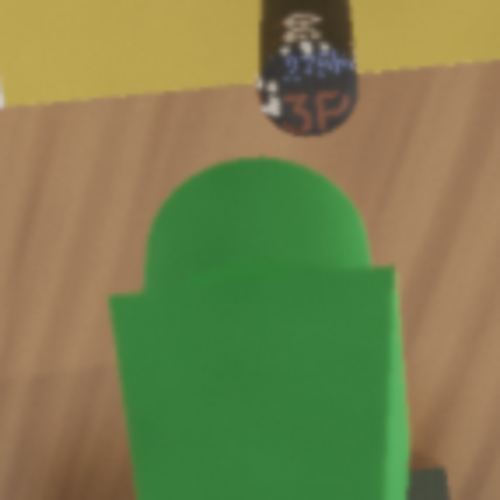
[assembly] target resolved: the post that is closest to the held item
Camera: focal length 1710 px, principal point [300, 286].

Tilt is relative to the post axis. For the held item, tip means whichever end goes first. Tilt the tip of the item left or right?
Right
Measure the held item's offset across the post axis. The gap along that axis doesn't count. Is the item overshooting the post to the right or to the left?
left
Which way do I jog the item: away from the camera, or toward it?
away
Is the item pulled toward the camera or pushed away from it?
pulled
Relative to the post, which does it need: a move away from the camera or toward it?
away
